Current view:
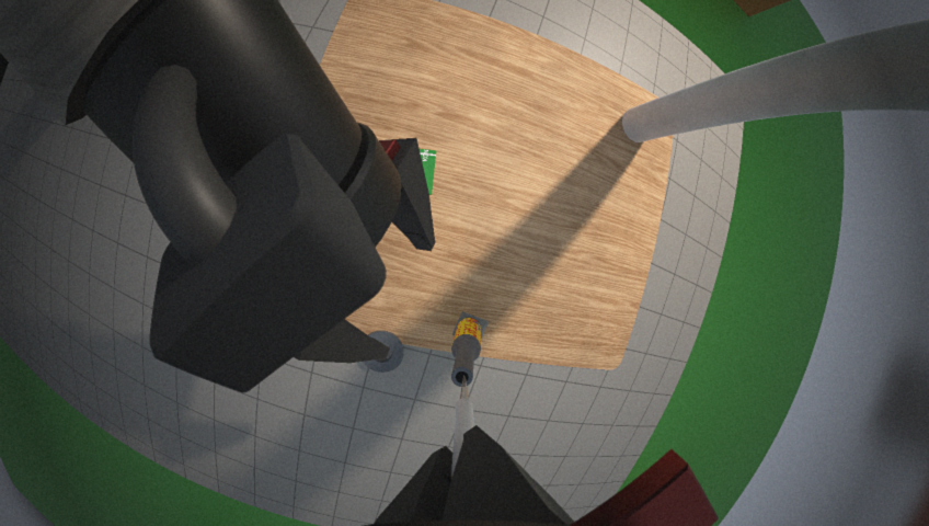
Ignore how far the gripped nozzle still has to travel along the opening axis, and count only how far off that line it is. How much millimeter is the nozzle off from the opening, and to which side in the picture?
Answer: 1.2 mm to the right

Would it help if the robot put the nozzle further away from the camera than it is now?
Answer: Yes

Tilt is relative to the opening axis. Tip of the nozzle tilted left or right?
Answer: Left

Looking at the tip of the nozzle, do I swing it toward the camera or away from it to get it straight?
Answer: Toward

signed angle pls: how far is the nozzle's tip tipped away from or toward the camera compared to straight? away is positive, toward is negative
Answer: +2°

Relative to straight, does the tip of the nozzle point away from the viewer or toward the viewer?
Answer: away
